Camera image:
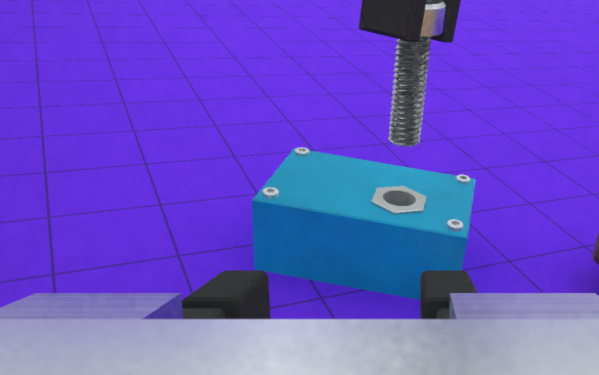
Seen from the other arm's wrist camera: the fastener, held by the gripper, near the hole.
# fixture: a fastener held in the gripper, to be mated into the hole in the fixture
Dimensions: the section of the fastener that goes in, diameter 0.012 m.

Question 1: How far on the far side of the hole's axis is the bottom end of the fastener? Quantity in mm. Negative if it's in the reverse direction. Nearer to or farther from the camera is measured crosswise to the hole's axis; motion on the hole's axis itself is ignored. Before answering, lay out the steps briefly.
Leading end at (404, 141), hole at (399, 198)
Gap along the axis ≈ 24.5 mm
Pushed straight in, it lands at (397, 199)
Its miss has a component of 2.0 px to the near side
Scale that way ≈ 1.15 px/mm
Offset = 2.0 / 1.15 = 1.7 mm
Answer: -1.7
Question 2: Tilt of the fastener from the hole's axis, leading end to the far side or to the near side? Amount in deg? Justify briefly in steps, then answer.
Leading end at (404, 141)
30 mm back along its center line: (412, 58)
If it were straight, that would be at (413, 58)
The difference has a component of 0.7 px to the near side
At about 0.78 px/mm, that's 0.7 / 0.78 = 0.9 mm
Its upper end leans asin(0.9 / 30) = 2° that way, so its leading end points to the far side
Answer: Far side, 2 deg
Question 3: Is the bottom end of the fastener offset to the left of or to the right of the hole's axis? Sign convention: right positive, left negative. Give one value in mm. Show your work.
Leading end at (404, 141), hole at (399, 198)
Gap along the axis ≈ 24.5 mm
Pushed straight in, it lands at (397, 199)
Its miss has a component of 2.0 px left
Scale that way ≈ 2.52 px/mm
Offset = 2.0 / 2.52 = 0.8 mm
Answer: -0.8
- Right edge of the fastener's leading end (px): (419, 142)
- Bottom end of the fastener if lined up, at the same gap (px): (406, 139)
